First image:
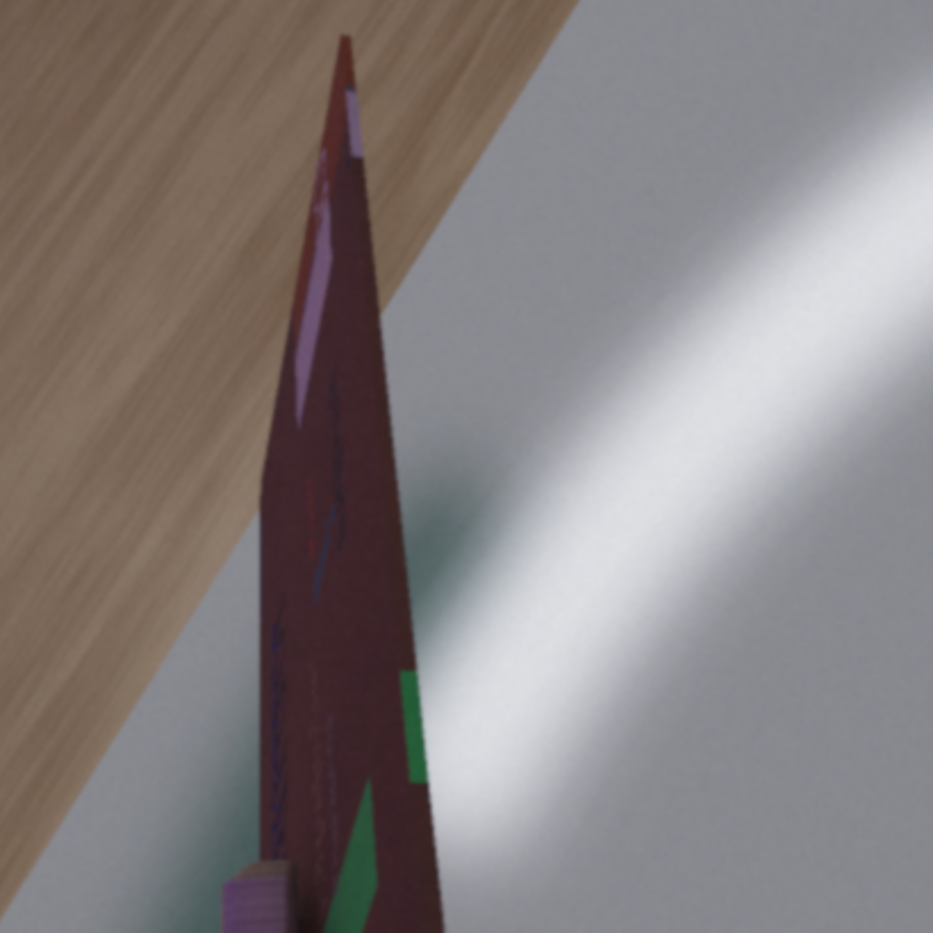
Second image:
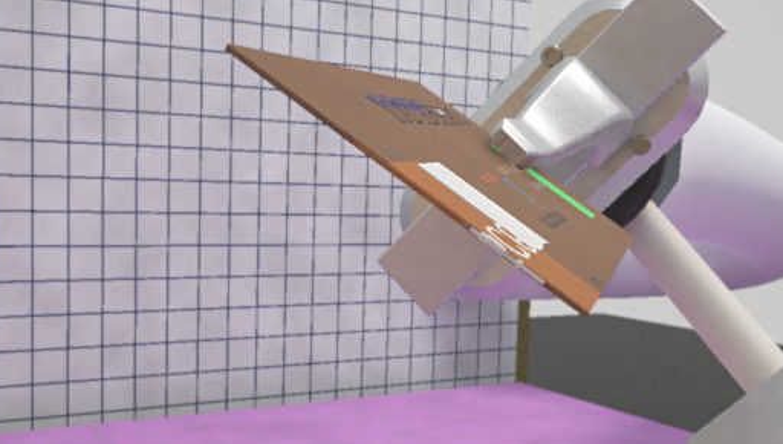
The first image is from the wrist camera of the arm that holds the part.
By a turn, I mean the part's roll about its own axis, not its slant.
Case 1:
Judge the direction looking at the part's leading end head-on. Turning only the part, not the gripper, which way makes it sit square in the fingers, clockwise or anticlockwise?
clockwise
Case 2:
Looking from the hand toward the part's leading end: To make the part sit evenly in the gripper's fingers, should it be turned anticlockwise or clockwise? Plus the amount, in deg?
anticlockwise, 10°
